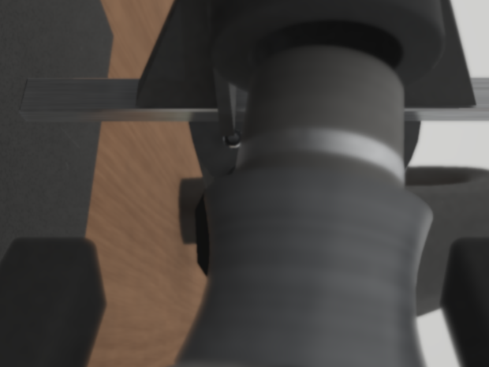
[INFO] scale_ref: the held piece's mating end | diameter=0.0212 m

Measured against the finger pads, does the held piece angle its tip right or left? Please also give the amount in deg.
6.6° right
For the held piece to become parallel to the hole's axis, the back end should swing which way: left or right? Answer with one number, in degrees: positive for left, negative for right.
-6.0
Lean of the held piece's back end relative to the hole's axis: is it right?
No
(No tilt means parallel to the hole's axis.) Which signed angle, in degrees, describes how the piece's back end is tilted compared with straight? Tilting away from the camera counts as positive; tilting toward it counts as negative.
-5.5°
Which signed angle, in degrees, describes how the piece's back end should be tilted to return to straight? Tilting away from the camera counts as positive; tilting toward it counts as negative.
+5.5°
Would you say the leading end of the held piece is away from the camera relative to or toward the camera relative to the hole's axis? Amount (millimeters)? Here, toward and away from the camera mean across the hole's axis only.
0.2 mm away
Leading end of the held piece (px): [326, 86]
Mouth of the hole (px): [325, 59]
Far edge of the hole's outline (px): [326, 91]
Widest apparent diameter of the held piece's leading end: 145 px
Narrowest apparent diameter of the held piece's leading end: 73 px
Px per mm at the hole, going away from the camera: 3.2
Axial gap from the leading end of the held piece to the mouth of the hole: 4.2 mm
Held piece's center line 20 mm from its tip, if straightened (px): [332, 231]
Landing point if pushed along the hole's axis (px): [324, 60]
